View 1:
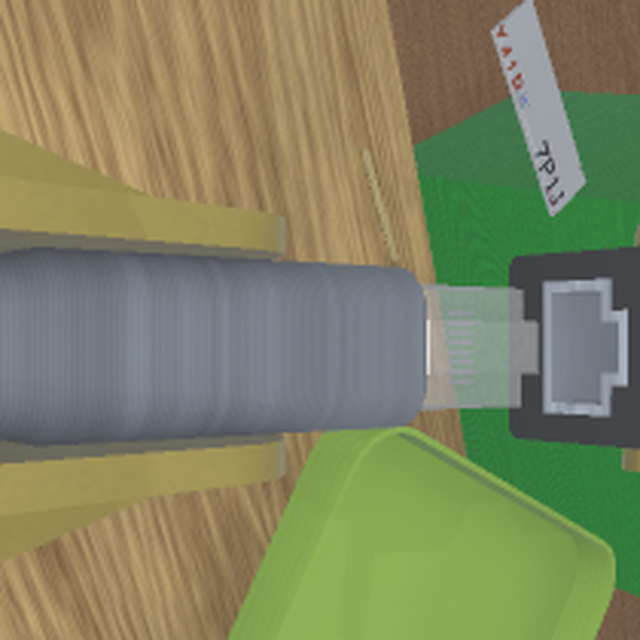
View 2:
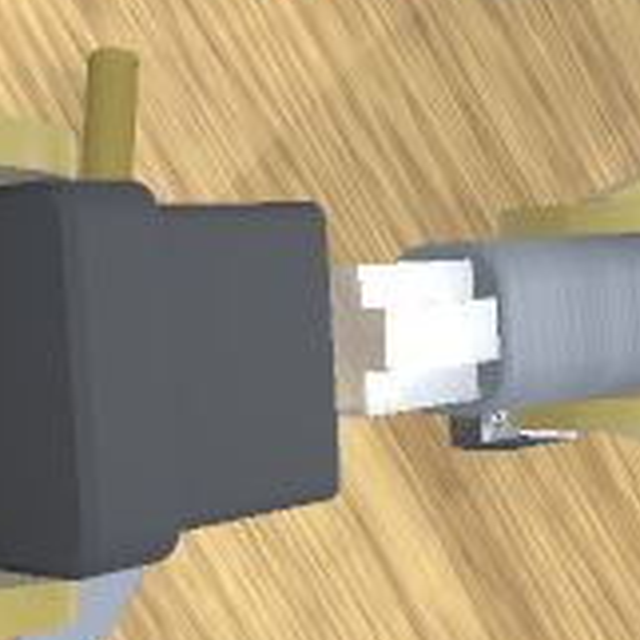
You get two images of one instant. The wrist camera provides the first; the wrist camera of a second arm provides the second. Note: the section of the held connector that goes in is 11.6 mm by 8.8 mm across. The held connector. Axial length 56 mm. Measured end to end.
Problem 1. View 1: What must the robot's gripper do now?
It's lined up and straight, so push it straight in.
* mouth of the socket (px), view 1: [576, 347]
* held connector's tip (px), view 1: [499, 347]
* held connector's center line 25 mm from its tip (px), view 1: [299, 347]
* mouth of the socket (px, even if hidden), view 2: [227, 353]
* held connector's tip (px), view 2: [328, 342]
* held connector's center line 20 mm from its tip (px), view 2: [478, 326]
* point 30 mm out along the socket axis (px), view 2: [469, 327]
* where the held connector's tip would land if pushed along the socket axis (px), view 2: [226, 353]
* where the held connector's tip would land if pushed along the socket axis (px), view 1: [575, 347]
